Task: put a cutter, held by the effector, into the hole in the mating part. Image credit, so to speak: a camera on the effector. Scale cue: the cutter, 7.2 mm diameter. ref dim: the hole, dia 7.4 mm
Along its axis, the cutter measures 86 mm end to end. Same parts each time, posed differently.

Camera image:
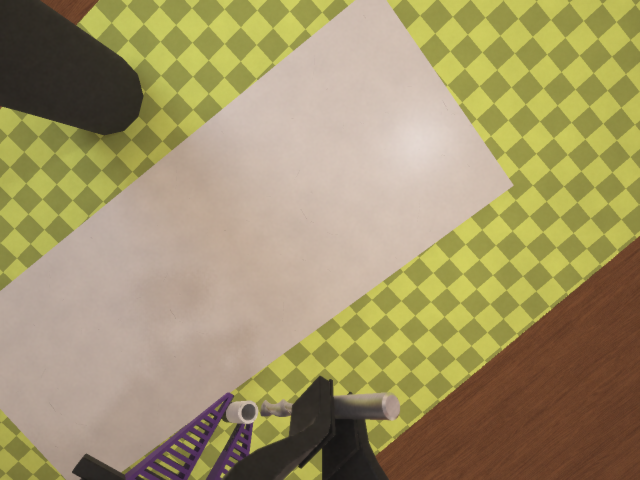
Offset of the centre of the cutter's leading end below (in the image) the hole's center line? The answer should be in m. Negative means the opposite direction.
-0.0016

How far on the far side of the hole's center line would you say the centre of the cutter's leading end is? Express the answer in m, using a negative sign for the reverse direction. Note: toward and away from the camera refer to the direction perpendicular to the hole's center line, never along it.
0.0035
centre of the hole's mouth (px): (248, 412)

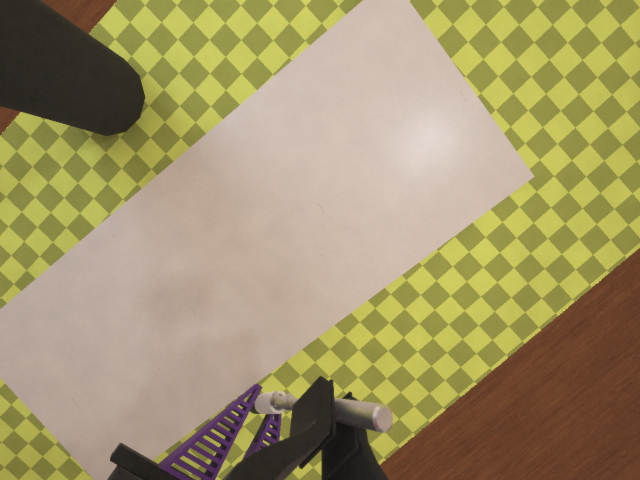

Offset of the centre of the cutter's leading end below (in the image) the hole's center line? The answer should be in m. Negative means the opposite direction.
-0.0019

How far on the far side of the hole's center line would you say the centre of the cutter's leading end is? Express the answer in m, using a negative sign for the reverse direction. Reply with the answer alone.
-0.0034
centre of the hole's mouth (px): (279, 402)

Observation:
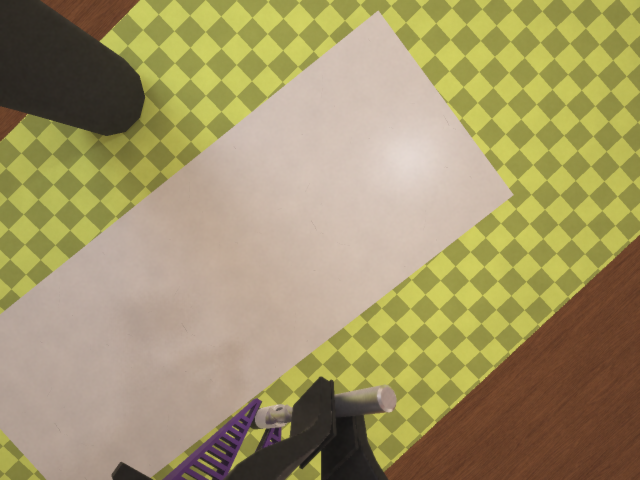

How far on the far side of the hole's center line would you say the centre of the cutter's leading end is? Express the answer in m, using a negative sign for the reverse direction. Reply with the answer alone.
-0.0093
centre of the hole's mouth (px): (280, 415)

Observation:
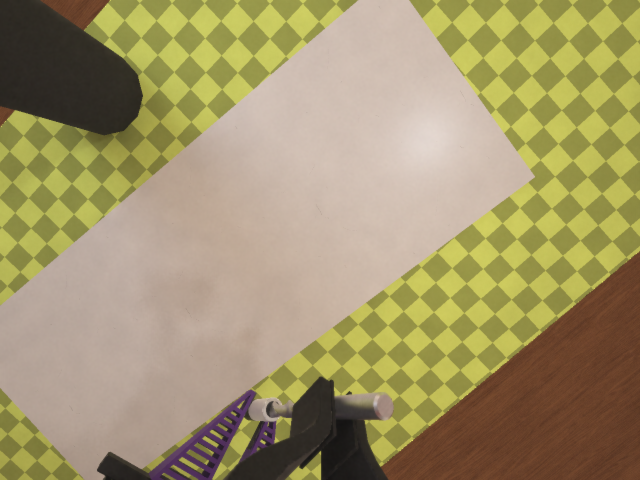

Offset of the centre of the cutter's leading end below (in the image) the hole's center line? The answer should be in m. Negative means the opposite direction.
0.0000

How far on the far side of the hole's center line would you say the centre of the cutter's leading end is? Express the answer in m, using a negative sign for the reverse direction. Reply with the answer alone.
0.0000
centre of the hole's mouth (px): (273, 409)

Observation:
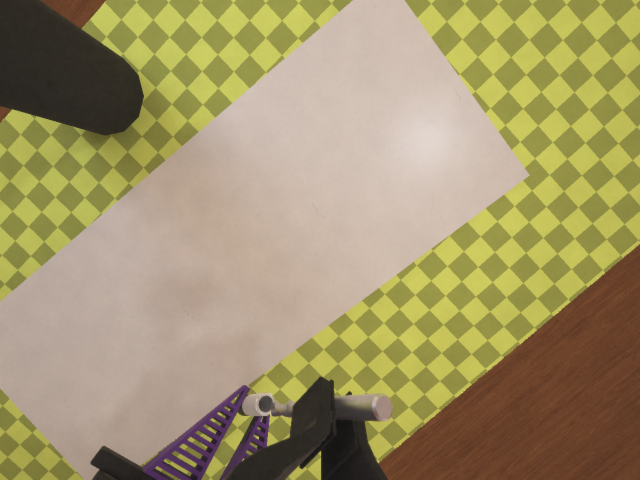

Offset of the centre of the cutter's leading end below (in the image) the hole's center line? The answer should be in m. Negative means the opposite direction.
0.0021

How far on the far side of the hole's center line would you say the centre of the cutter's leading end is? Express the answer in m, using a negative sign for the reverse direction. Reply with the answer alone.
0.0038
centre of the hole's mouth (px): (265, 404)

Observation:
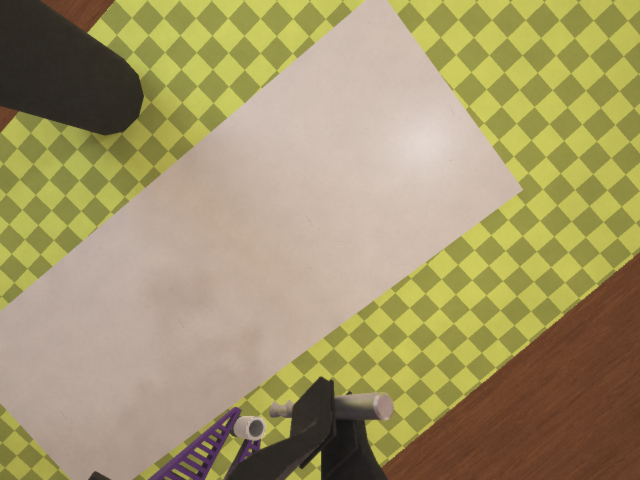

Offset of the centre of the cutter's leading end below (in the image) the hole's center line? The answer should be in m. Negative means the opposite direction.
-0.0084

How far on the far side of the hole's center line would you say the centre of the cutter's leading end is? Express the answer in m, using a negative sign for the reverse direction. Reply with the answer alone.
0.0037
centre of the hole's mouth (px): (256, 428)

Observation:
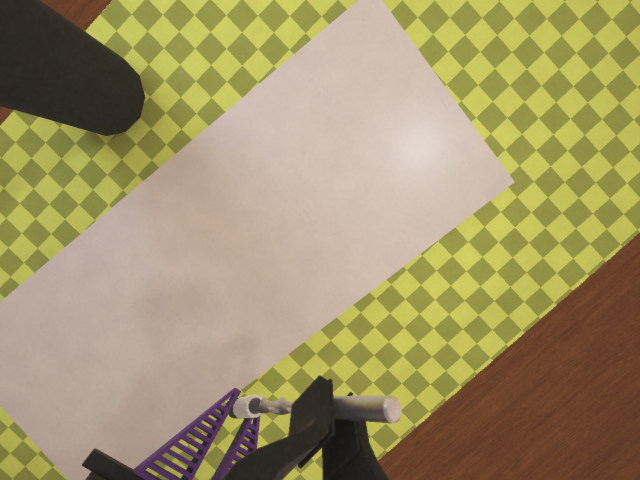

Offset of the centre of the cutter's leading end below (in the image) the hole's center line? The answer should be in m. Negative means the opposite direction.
0.0000

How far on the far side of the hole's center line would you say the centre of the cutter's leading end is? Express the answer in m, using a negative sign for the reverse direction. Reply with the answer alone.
0.0000
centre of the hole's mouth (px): (255, 405)

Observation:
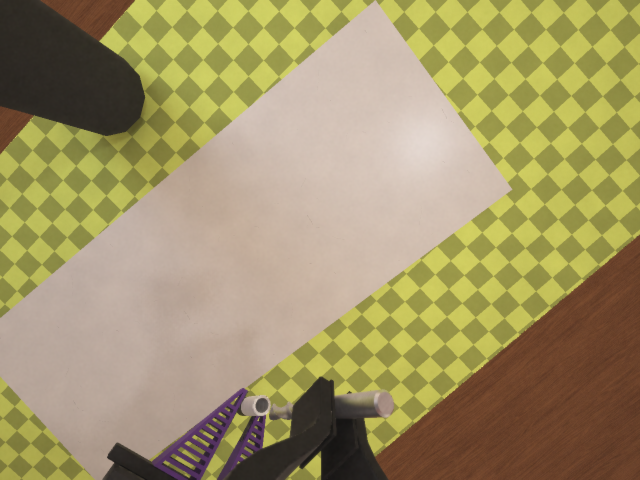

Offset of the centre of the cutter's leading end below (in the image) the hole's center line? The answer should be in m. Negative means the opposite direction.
0.0032

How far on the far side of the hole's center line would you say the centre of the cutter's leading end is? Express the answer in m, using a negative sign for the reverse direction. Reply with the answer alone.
-0.0026
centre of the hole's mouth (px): (262, 405)
